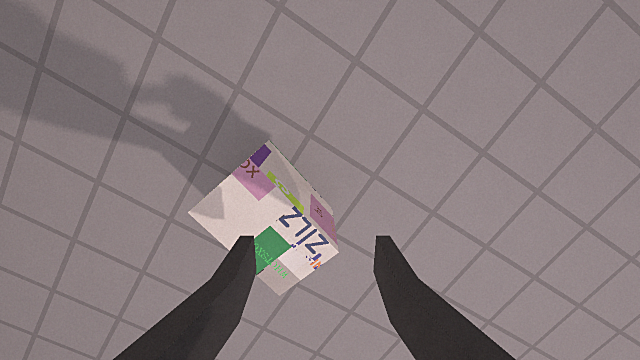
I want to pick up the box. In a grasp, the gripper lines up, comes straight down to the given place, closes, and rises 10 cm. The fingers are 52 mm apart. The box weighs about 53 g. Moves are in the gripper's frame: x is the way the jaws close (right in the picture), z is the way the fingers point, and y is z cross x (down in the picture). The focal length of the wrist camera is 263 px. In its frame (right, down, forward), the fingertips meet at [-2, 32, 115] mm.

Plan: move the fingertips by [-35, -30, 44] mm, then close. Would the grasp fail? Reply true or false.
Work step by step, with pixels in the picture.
Open fingertips: [207, 162] and [300, 163]
Their height above the table: 51 mm
Way in: clear.
The fingers overlap it by 11 mm from their tips.
They meet a corner or a slope.
That's too steep for friction to hold.
Answer: true

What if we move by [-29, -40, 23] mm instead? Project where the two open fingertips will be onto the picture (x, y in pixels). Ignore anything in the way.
[198, 152] and [308, 153]
